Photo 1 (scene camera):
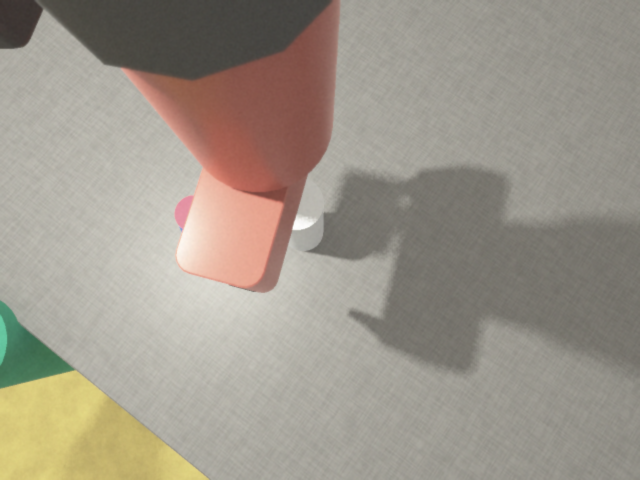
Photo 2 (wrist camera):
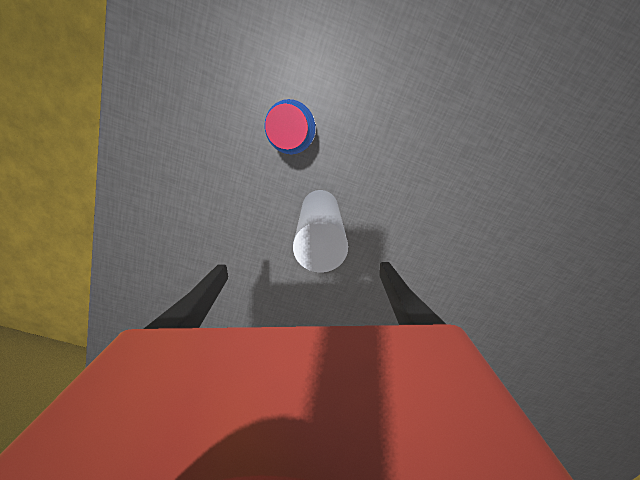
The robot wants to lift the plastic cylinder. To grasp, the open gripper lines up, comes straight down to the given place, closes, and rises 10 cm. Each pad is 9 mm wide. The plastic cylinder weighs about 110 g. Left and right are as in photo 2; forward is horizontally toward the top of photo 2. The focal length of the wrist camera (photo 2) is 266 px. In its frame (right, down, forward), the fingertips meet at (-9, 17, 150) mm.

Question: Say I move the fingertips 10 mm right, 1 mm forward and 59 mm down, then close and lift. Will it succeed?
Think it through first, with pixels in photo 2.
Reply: Open fingertips: (265, 233) and (377, 231)
Their height above the table: 80 mm
Way in: clear.
The fingers overlap it by 25 mm from their tips.
Width at the pads: 37 mm
Once gripped, the pads press on it head-on.
Weight: about 110 g
Center of mass: (320, 223), 2 mm horizontally from the middle of where it's gripped
The pads can hold that.
Answer: Yes.

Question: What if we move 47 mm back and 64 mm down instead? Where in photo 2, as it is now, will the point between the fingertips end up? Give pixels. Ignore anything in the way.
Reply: (308, 282)

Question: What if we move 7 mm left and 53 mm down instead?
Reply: (298, 235)

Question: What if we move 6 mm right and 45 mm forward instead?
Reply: (313, 189)

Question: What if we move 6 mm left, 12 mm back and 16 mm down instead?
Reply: (296, 274)
